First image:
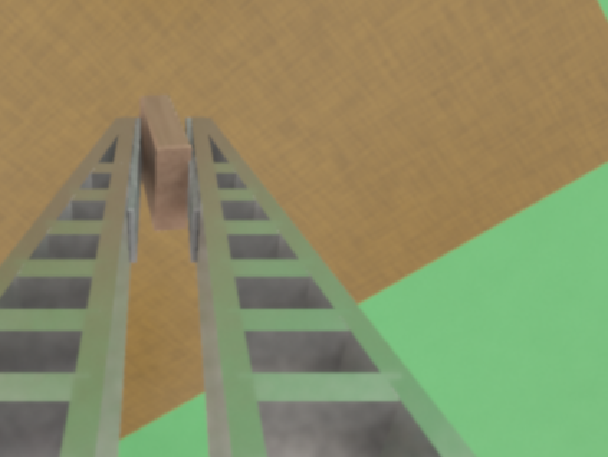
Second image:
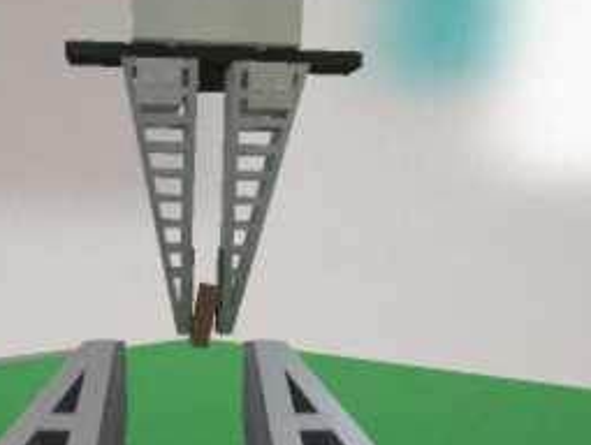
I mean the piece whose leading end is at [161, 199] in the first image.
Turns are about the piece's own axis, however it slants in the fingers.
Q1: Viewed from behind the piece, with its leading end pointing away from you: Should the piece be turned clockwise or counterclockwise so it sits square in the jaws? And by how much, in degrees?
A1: Clockwise, 10.2°
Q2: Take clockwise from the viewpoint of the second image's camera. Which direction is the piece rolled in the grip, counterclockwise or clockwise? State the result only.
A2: Clockwise
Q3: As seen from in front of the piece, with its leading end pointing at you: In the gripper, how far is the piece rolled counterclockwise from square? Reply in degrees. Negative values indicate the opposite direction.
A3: -10.2
